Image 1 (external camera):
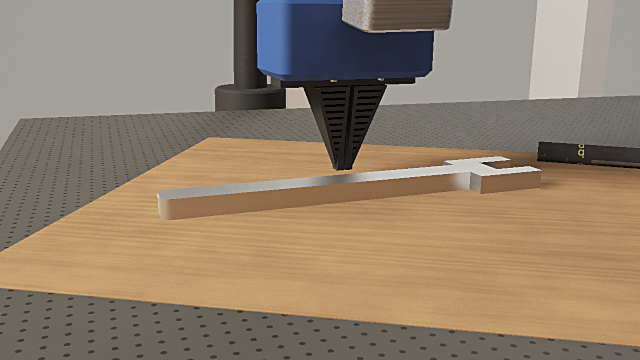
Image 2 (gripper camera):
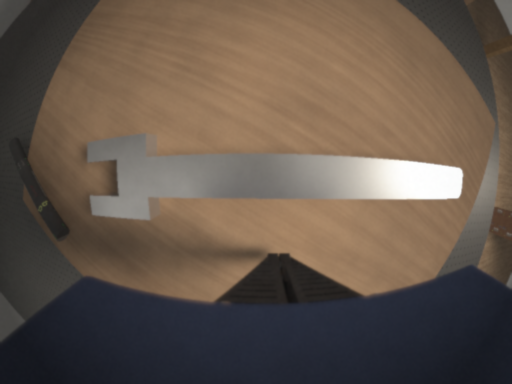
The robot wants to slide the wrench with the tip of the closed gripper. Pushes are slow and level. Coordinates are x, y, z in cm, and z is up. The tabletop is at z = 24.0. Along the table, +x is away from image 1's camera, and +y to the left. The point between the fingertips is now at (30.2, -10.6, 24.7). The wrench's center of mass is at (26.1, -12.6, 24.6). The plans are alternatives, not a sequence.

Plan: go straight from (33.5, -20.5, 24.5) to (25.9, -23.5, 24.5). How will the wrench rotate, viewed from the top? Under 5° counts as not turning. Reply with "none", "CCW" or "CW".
CW

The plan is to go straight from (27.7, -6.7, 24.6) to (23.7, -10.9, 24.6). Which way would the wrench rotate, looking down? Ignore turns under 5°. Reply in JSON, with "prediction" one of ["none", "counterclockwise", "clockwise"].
{"prediction": "counterclockwise"}

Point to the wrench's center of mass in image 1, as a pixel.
(374, 185)
